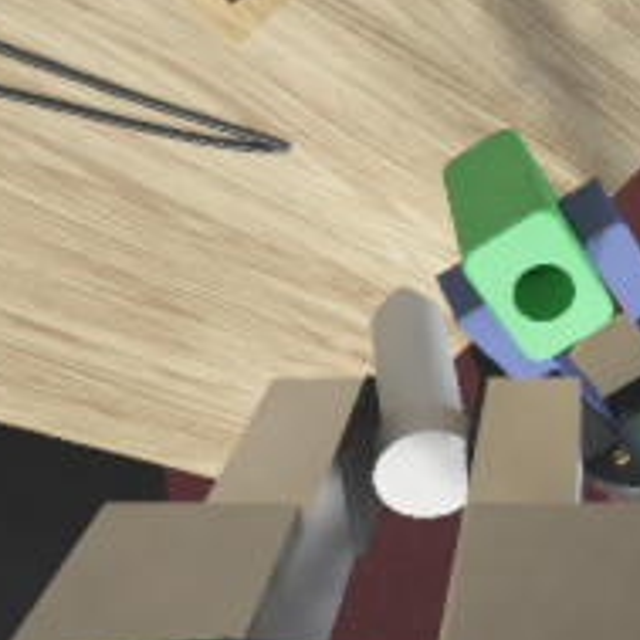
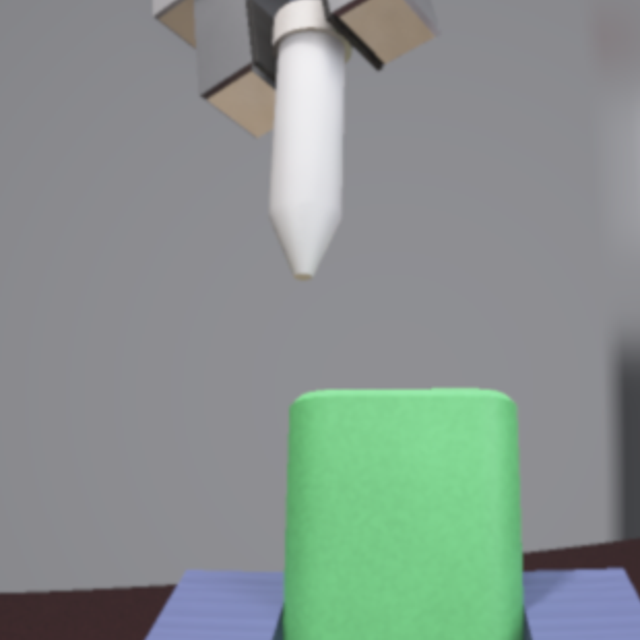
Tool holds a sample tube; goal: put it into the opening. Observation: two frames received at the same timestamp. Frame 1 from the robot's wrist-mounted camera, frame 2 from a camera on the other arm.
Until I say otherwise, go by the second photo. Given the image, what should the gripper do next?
Tilt the sample tube's back end 3.0 degrees away from the camera, pivoting on its tip. Shift the sample tube 16 mm right and 36 mm toward the camera. Then push it straight in.
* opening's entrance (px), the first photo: (544, 293)
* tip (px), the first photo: (404, 293)
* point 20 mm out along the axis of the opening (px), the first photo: (558, 331)
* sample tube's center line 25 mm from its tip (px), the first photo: (413, 361)
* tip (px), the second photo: (303, 276)
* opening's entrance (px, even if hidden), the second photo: (405, 428)
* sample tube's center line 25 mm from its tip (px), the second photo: (307, 155)
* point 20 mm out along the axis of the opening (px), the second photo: (405, 282)
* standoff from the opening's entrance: 37 mm
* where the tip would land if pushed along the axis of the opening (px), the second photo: (295, 484)
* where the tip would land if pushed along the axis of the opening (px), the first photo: (397, 222)
